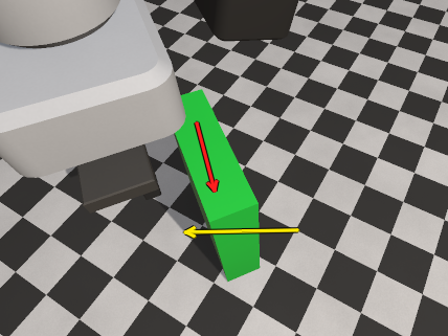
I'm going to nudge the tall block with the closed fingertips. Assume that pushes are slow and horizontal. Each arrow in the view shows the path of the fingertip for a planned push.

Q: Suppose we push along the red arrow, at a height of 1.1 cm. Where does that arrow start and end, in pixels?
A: From (196, 123) to (214, 190)

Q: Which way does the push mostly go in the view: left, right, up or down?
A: down

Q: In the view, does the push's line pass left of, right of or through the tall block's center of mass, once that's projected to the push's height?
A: Through it

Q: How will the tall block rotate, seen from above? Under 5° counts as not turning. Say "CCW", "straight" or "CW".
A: straight
